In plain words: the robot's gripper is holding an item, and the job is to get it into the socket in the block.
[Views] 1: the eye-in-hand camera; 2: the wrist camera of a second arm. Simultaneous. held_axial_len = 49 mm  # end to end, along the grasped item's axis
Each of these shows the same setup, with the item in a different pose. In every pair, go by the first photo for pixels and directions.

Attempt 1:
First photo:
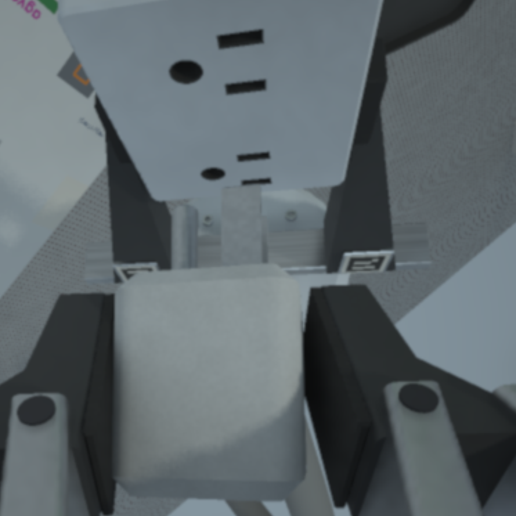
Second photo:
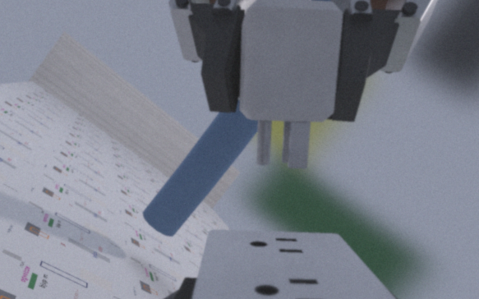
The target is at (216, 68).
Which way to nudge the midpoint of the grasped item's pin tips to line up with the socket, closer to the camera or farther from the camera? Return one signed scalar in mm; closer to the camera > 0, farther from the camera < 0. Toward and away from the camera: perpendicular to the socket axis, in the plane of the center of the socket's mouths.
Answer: -1.7
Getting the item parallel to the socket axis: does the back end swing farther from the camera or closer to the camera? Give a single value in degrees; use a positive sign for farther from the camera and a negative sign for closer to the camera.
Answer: -1.5
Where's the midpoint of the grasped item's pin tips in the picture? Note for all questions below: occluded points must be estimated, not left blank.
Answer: (217, 205)
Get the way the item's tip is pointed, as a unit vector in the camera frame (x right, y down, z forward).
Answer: [0.01, -0.99, 0.15]

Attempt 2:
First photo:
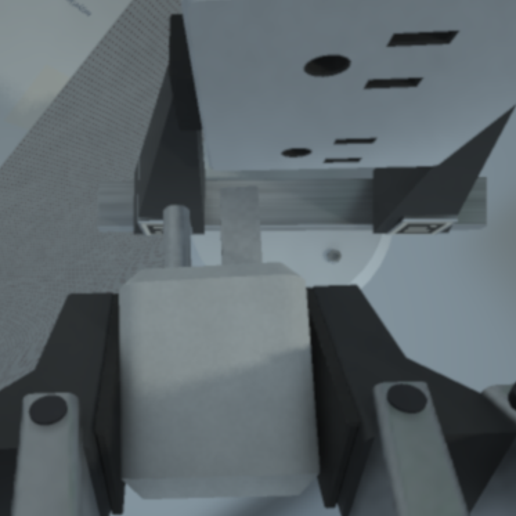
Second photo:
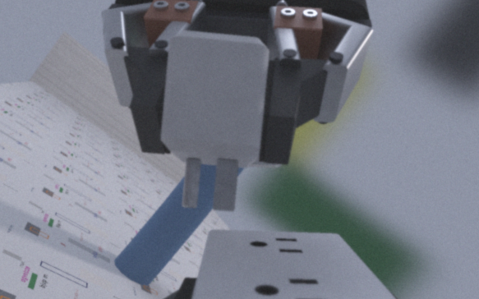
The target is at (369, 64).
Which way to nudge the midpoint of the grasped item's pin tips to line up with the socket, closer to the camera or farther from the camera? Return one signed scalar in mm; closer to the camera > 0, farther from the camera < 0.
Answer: 14.1
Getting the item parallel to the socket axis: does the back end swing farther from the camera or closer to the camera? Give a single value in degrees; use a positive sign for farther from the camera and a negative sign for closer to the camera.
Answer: 13.2
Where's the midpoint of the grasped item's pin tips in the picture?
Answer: (208, 207)
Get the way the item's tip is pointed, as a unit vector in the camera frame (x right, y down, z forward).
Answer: [-0.03, -0.98, 0.18]

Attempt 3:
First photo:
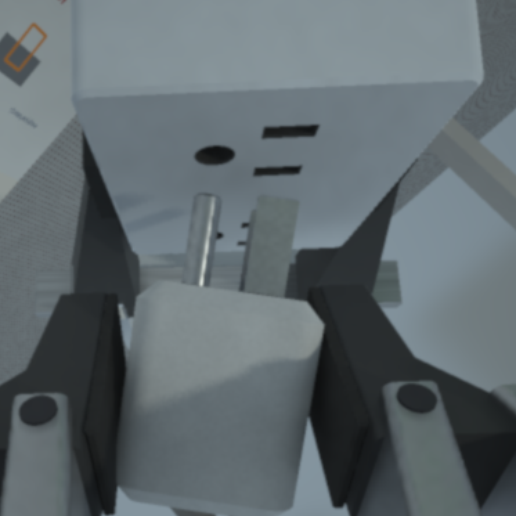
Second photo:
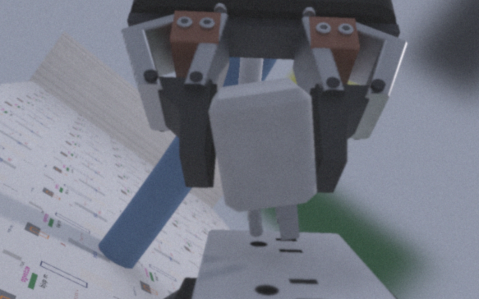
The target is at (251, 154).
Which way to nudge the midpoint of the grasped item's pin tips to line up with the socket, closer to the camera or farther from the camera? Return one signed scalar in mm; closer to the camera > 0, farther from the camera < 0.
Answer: 3.9
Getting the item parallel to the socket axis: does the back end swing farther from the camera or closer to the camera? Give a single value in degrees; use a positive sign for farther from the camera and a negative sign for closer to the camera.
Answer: -10.5
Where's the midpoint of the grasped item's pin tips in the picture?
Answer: (243, 200)
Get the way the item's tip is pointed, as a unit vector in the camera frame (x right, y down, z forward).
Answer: [0.15, -0.98, -0.09]
